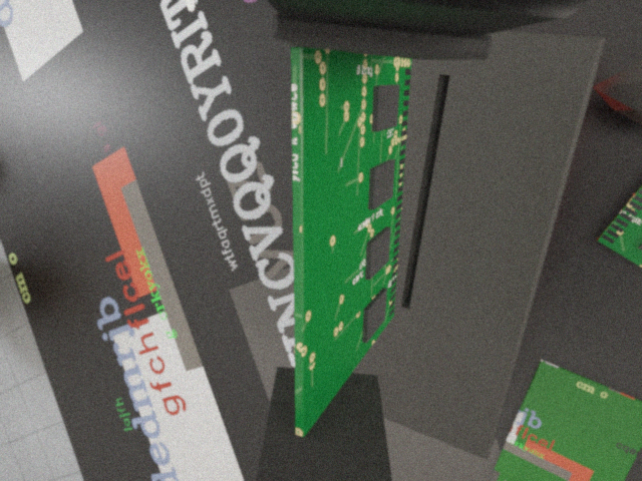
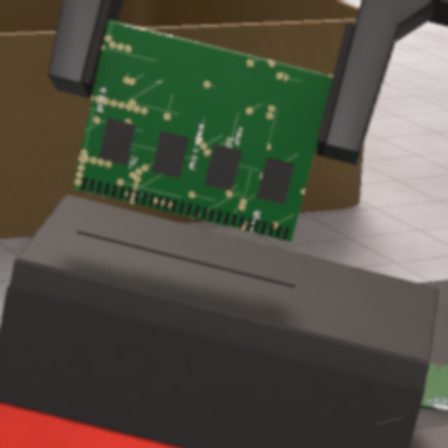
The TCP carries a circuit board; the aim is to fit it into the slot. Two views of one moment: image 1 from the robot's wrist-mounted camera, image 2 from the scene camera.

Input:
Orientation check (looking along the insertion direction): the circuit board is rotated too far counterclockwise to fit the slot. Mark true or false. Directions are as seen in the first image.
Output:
True
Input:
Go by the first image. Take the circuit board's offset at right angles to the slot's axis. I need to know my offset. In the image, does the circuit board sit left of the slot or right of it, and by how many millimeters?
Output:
Left of it, 2 mm
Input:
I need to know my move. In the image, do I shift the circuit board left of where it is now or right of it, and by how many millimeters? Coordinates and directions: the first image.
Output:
Right of it, 2 mm
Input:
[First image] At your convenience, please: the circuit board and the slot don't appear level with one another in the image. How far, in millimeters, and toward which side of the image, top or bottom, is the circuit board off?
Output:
Toward the top, 3 mm
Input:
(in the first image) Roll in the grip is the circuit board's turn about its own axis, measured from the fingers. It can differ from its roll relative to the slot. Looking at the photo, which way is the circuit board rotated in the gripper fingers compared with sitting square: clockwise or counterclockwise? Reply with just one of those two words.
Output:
counterclockwise
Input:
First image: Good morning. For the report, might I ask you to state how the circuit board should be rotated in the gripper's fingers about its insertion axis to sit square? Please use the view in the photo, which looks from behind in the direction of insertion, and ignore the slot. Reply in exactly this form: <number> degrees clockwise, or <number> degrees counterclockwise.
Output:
4 degrees clockwise
